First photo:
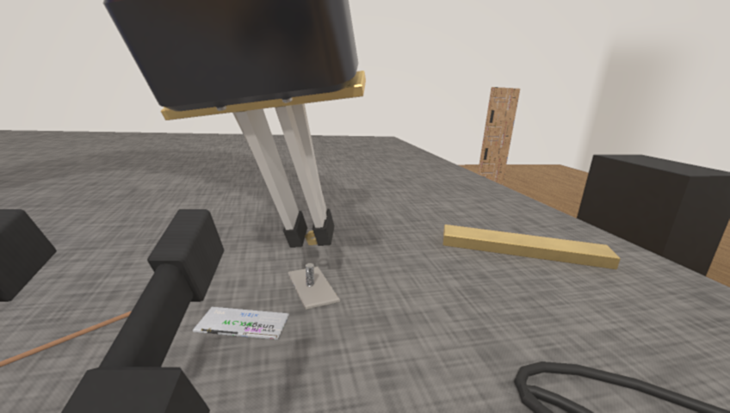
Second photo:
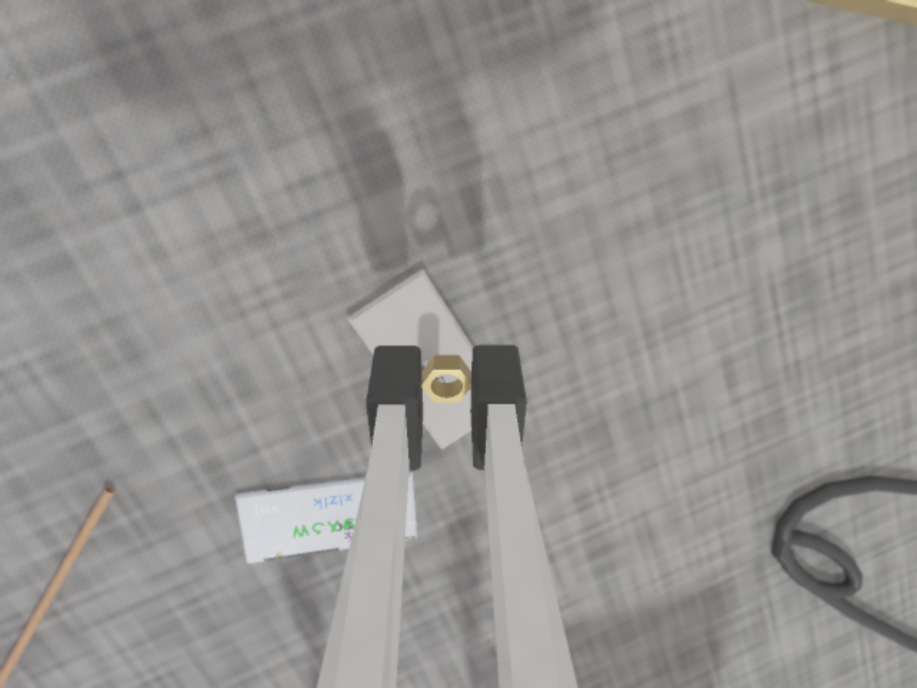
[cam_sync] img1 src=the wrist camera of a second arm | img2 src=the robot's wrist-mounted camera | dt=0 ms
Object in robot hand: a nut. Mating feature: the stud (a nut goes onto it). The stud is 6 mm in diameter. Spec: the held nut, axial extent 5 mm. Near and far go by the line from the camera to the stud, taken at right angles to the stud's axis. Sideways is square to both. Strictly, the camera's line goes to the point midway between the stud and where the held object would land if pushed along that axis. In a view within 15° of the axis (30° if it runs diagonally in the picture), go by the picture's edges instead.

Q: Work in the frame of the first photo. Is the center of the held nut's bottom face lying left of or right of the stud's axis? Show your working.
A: Leading end at (313, 240), stud at (309, 265)
Gap along the axis ≈ 14.4 mm
Pushed straight on, it lands at (313, 258)
Its miss has a component of 4.0 px right
Scale that way ≈ 1.41 px/mm
Offset = 4.0 / 1.41 = 2.8 mm
Answer: right
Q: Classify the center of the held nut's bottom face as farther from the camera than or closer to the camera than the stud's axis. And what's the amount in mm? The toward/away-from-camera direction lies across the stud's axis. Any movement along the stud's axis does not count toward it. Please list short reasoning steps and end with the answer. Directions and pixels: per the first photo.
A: The first photo: leading end at (313, 240), stud at (309, 265)
The second photo: leading end at (446, 370), stud at (436, 390)
Let g be the gap along the axis, d the offset away from the first photo's camera, and s the offset to the right in the first photo
s ≈ 2.8 mm
In the first photo it looks 17.4 mm out along the axis: 0.88 g + 0.48 d = 17.4
In the second photo it looks -3.1 mm out along the axis: 0.39 g - 0.92 d + 0.09 s = -3.1
Solving: g = 14.4 mm, d = 9.8 mm
Answer: farther, 9.8 mm
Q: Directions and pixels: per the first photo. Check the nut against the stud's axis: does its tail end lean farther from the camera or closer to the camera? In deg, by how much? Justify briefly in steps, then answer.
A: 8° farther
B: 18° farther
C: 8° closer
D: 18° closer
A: Leading end at (313, 240)
10 mm back along its center line: (310, 230)
If it were straight, that would be at (313, 227)
The difference has a component of 1.7 px closer to the camera
At about 0.55 px/mm, that's 1.7 / 0.55 = 3.1 mm
Its tail end leans asin(3.1 / 10) = 18° that way, so its leading end points farther from the camera
Answer: D
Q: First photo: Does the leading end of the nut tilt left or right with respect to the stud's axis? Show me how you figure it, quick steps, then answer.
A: Leading end at (313, 240)
10 mm back along its center line: (310, 230)
If it were straight, that would be at (313, 227)
The difference has a component of 3.5 px left
At about 1.44 px/mm, that's 3.5 / 1.44 = 2.4 mm
Its tail end leans asin(2.4 / 10) = 14° that way, so its leading end points right
Answer: right
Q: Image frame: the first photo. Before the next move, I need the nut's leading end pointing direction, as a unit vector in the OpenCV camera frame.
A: [0.15, 0.76, 0.63]
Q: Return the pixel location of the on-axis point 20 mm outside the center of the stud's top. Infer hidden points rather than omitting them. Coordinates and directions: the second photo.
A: (450, 423)
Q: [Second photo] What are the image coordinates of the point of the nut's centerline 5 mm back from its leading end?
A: (446, 386)
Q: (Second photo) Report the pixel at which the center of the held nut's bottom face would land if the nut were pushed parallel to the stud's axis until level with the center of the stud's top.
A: (437, 351)
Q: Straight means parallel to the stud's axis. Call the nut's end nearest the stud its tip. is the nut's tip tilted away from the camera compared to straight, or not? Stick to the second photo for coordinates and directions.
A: no
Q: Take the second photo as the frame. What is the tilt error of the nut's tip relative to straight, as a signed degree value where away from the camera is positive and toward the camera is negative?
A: -17°
